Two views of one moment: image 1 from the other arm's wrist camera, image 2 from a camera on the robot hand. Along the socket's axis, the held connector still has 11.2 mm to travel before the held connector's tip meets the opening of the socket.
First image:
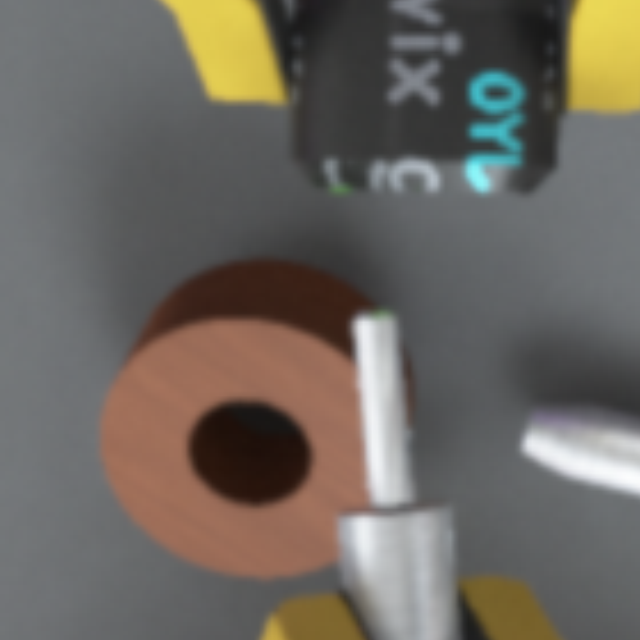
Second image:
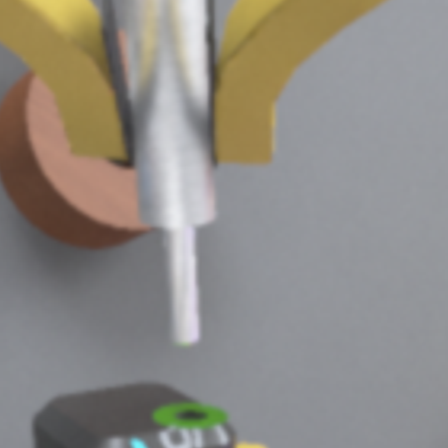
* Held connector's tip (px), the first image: [375, 312]
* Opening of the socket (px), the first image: [362, 188]
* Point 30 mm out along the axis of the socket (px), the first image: [356, 514]
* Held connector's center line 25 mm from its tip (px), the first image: [399, 584]
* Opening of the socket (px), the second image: [190, 416]
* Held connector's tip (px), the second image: [184, 341]
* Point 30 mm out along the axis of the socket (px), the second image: [194, 207]
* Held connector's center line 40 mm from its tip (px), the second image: [167, 51]
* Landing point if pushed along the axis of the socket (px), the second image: [183, 418]
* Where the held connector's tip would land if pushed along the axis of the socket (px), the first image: [377, 189]
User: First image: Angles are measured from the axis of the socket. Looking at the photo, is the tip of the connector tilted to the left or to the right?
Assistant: To the left.
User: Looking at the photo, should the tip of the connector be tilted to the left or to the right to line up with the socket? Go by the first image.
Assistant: To the right.
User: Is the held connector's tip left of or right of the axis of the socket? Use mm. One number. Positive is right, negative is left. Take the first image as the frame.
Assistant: 1.4
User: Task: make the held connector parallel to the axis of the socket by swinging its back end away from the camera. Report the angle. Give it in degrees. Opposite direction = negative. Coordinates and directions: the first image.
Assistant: 4
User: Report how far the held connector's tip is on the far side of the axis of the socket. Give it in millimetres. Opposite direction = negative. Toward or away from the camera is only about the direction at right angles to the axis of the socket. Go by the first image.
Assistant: -0.5
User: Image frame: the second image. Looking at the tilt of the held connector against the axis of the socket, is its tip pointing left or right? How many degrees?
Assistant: Right, 4°
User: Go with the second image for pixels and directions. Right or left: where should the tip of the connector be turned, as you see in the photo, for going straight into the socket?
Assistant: left
